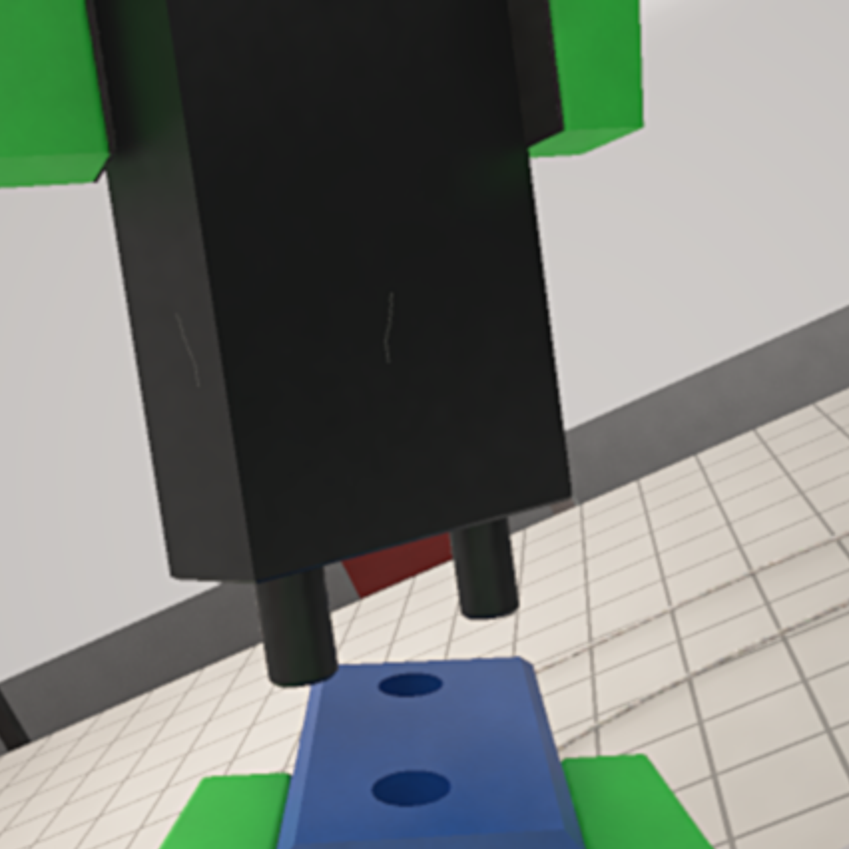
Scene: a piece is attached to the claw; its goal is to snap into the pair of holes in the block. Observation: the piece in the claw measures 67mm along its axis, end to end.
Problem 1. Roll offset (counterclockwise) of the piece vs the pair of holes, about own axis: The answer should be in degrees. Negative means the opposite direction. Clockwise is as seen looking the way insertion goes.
-47

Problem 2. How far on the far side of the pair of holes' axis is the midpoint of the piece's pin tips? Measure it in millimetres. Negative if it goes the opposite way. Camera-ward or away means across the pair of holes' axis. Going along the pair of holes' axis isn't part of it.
0.0

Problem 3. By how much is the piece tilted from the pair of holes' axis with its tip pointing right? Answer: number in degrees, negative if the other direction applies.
6

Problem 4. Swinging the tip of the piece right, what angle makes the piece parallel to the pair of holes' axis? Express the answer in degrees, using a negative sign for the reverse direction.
-6

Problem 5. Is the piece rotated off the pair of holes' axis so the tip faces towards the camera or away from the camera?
towards

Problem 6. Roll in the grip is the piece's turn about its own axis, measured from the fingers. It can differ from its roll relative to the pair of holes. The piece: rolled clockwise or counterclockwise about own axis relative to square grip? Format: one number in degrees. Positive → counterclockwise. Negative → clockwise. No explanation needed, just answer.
22

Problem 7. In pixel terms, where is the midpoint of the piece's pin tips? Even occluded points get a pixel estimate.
(404, 645)

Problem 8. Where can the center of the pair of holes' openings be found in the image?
(410, 731)

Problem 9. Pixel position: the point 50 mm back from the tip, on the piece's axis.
(334, 148)

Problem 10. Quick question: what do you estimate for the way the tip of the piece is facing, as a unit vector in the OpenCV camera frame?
[0.13, 0.99, 0.10]

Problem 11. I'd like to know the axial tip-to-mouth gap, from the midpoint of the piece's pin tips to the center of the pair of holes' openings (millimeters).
9.4 mm

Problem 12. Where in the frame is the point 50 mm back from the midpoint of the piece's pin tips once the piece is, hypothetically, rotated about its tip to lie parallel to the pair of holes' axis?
(386, 137)

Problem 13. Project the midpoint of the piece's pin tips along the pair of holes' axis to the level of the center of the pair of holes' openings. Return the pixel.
(408, 731)
